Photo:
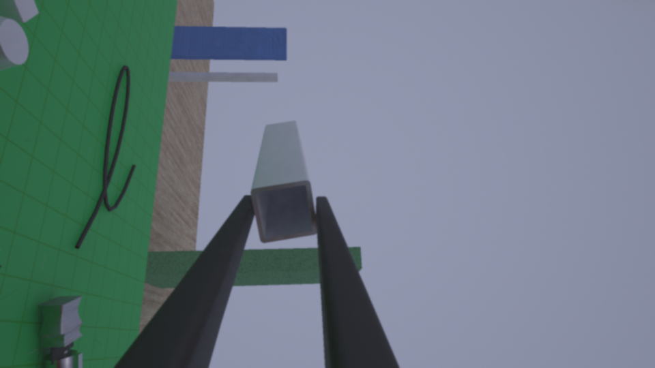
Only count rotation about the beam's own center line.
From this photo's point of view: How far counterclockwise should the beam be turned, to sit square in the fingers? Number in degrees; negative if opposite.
-10
